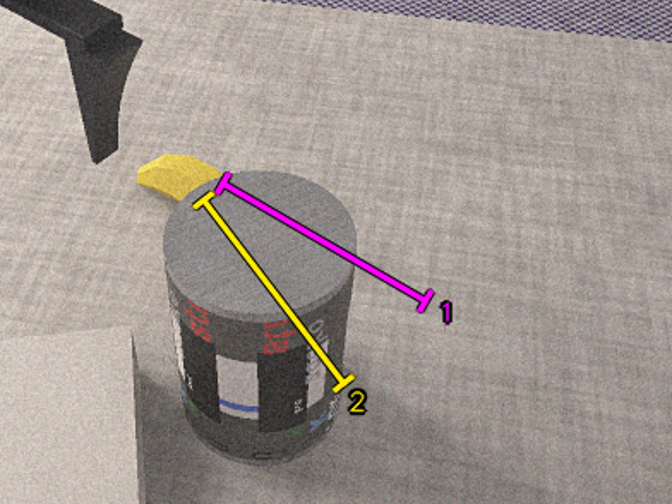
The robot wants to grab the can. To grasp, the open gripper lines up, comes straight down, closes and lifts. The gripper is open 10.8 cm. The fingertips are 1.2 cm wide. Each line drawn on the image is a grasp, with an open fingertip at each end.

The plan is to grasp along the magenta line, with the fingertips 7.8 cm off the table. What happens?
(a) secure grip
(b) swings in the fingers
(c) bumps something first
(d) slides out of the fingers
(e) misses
d
